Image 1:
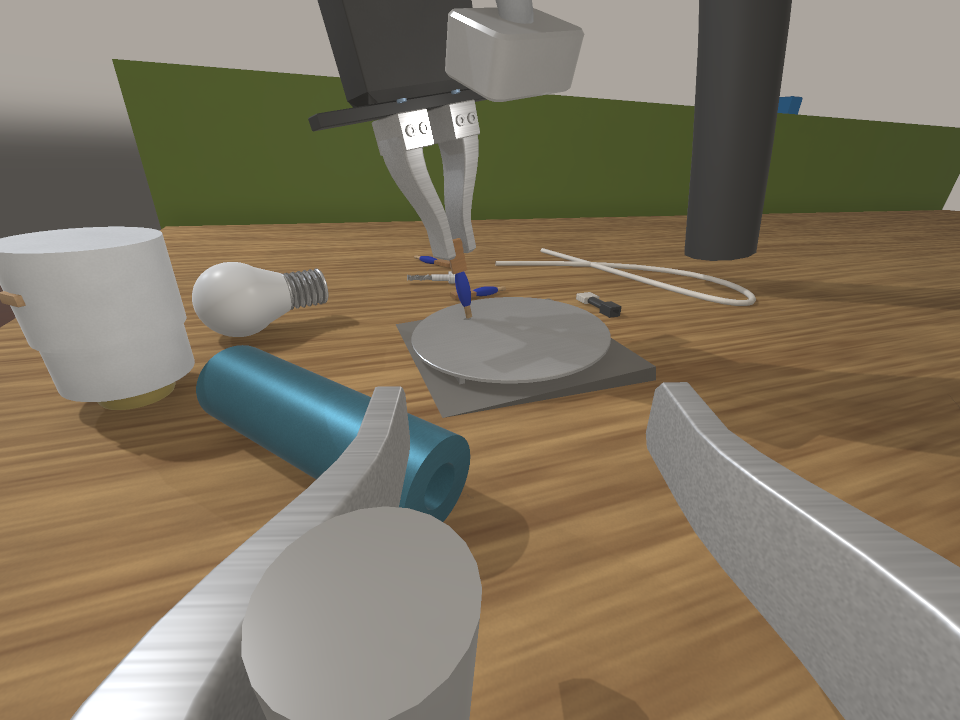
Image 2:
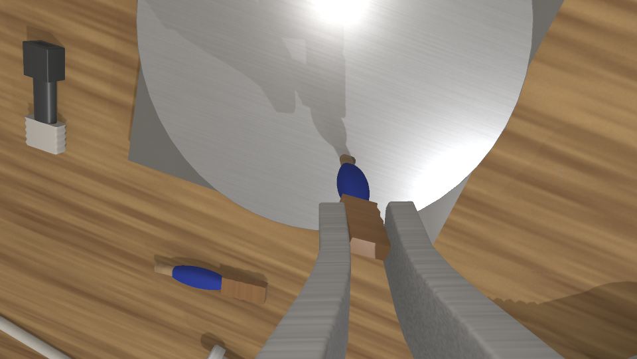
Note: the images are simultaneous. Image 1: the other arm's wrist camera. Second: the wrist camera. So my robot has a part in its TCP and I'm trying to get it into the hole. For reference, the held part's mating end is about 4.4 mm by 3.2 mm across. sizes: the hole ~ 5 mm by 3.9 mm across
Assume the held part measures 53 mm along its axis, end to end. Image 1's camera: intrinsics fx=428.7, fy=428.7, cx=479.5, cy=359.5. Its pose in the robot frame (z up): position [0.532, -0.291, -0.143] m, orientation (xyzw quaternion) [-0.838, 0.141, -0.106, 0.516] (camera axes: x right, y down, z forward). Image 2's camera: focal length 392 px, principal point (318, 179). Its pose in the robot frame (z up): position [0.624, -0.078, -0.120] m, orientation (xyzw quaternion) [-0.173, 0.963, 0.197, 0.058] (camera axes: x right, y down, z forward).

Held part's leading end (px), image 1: (469, 317)
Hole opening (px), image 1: (467, 318)
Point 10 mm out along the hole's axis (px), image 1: (466, 305)
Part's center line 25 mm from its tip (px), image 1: (461, 282)
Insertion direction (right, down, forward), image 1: [0.04, 0.88, 0.47]
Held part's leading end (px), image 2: (345, 158)
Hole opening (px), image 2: (348, 160)
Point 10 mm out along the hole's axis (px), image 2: (347, 171)
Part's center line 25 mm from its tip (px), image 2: (354, 191)
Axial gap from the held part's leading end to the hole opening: 1.5 mm
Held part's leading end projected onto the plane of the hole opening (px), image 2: (345, 157)
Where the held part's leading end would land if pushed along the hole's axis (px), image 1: (469, 319)
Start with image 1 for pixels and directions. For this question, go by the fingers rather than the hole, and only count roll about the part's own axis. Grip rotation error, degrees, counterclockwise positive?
-18.2°
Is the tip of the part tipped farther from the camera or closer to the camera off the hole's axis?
Farther
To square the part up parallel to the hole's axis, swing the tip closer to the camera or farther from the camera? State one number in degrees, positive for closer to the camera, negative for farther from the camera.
2.9
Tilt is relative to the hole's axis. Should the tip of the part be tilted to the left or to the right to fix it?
The tip should be tilted to the left.
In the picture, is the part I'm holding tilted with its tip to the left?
No
